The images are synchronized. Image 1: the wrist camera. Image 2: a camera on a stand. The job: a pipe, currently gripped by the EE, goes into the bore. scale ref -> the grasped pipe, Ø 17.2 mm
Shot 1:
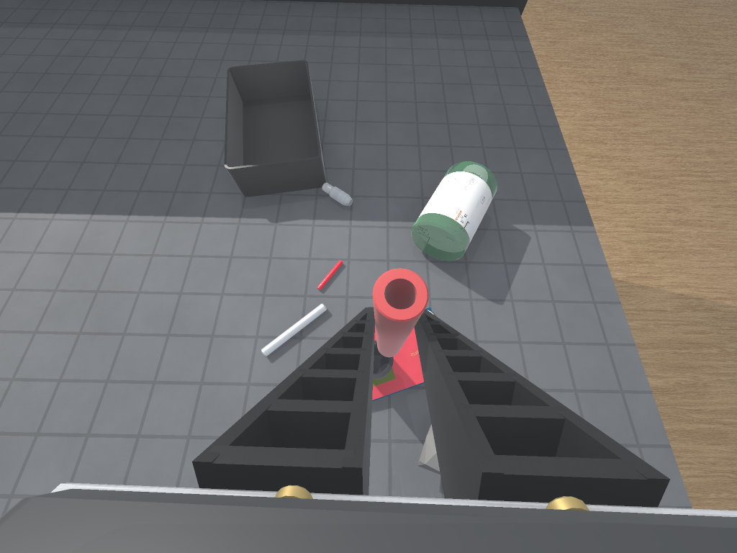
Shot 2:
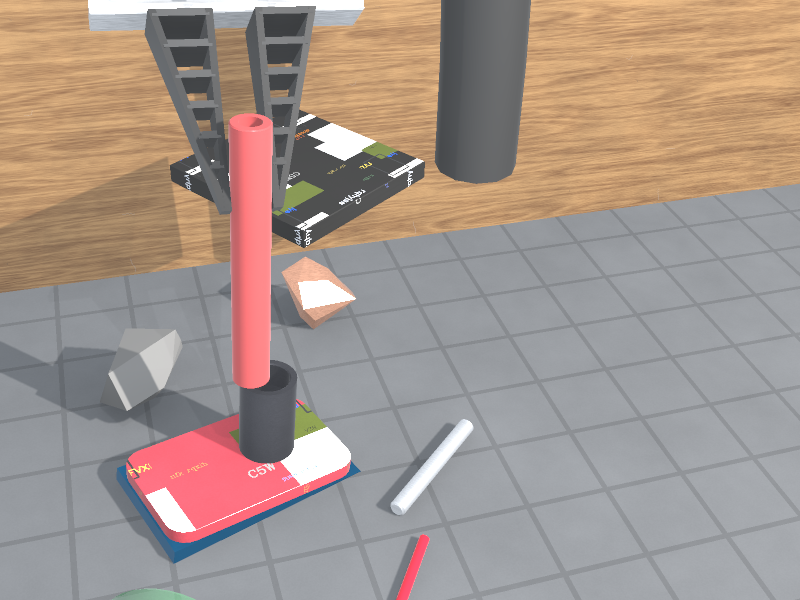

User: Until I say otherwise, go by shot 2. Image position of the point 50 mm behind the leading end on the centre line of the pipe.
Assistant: (250, 285)

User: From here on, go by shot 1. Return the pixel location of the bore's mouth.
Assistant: (375, 359)

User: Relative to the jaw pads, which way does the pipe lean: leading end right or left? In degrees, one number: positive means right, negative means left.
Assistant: 0.0

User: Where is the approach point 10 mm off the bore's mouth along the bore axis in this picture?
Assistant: (374, 357)

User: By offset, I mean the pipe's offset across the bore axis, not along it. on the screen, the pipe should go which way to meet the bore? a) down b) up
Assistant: a

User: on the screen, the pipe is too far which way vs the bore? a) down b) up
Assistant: b

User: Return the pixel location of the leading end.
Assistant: (388, 345)

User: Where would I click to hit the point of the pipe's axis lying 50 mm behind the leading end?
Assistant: (391, 334)

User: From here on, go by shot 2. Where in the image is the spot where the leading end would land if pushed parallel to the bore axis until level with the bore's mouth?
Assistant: (250, 391)

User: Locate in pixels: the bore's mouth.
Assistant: (268, 377)

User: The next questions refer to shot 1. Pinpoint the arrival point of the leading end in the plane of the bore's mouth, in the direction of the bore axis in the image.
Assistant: (388, 346)

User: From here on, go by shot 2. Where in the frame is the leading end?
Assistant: (251, 376)

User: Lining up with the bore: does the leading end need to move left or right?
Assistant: Right
